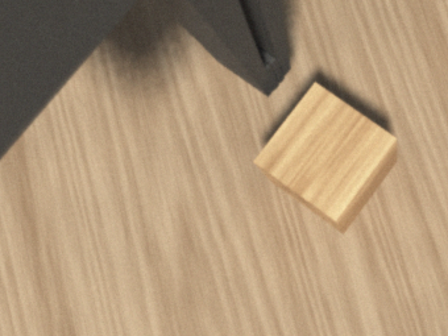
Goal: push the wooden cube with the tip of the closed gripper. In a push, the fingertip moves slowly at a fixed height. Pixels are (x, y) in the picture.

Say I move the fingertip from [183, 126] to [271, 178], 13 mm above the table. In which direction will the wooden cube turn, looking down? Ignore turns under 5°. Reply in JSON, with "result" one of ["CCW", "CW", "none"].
{"result": "CCW"}
